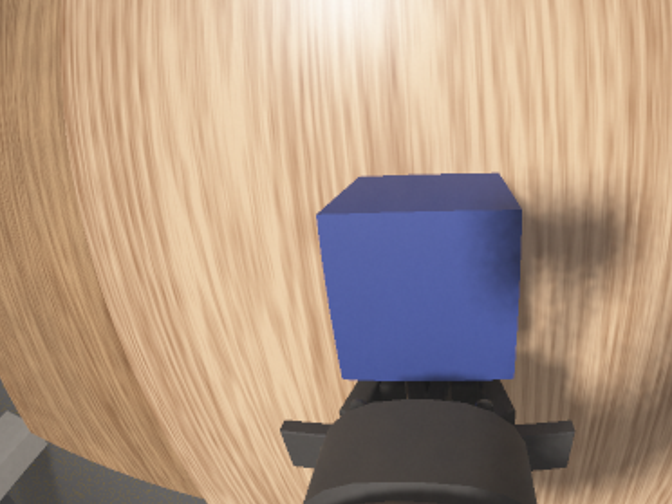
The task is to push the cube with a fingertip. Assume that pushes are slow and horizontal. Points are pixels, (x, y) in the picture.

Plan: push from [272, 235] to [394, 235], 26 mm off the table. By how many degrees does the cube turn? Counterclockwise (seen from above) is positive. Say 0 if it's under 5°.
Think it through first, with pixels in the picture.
In the picture, it goes mostly right.
The center of mass is at [427, 267].
The push's line passes above the center of mass.
Pushing right, above the center of mass, turns it clockwise.
Answer: -23
